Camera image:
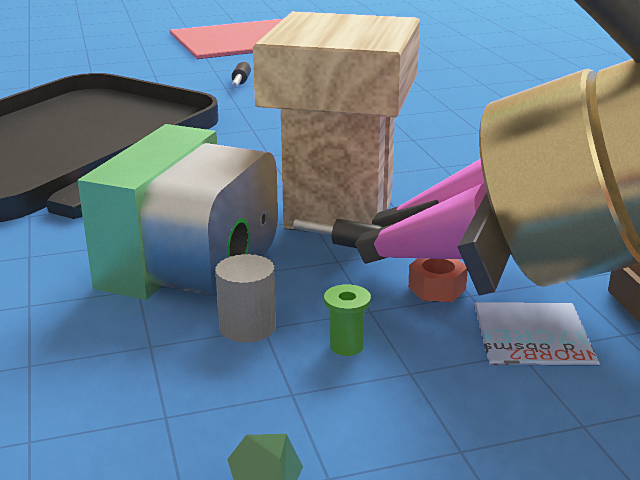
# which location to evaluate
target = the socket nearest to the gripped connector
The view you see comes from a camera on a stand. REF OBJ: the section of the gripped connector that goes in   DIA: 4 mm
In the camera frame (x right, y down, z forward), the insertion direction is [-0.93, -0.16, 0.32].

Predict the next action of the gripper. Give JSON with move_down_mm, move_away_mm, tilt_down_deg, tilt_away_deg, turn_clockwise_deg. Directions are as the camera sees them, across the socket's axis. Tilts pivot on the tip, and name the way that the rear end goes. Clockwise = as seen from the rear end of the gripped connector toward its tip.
{"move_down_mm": 0.1, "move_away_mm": 0.1, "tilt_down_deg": 0, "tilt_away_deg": 0, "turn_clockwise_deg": 0}
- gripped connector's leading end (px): (293, 223)
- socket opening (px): (263, 218)
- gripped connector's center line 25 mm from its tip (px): (353, 234)
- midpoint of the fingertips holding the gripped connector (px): (371, 237)
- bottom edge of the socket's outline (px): (262, 224)
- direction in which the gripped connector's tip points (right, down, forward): [-0.93, -0.17, 0.32]
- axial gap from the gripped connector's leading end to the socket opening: 13.3 mm
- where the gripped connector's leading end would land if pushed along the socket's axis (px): (263, 218)
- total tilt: 0.5 degrees
